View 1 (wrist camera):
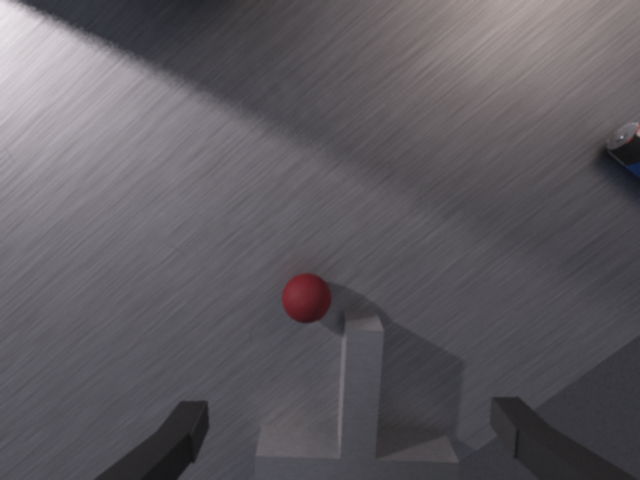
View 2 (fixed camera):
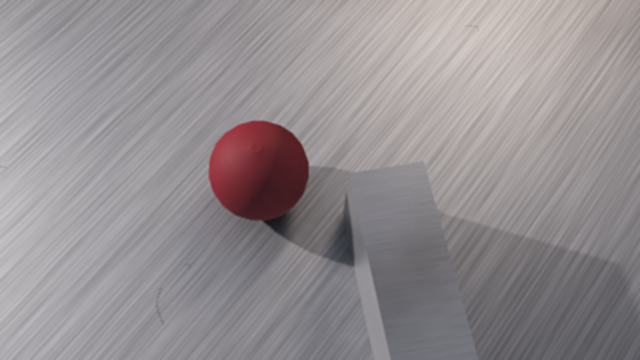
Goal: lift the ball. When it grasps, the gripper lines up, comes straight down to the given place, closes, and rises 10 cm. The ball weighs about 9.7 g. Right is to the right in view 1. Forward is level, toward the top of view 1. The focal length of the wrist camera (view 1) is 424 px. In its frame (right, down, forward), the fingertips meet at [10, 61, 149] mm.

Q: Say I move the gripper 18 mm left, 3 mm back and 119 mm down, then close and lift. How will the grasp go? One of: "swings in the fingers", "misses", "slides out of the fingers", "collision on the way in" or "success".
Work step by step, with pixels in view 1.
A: Open fingertips: [229, 309] and [386, 307]
Their height above the table: 18 mm
Way in: clear.
The fingers overlap it by 13 mm from their tips.
Width at the pads: 29 mm
Once gripped, the pads press on it about 15° from head-on.
Weight: about 9.7 g
Center of mass: [306, 298], 6 mm horizontally from the middle of where it's gripped
The pads can hold that.
Answer: success

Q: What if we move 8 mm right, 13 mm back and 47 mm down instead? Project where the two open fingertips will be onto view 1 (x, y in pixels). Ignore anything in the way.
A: [254, 380] and [466, 378]

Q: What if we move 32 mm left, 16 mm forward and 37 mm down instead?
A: [153, 330] and [383, 327]

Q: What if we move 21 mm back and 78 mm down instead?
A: [247, 366] and [430, 364]

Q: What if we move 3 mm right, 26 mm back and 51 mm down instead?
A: [245, 401] and [451, 399]

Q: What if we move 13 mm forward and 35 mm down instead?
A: [228, 337] and [459, 334]

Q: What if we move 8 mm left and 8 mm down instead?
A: [191, 402] and [459, 398]

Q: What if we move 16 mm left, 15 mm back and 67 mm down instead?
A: [211, 365] and [404, 362]
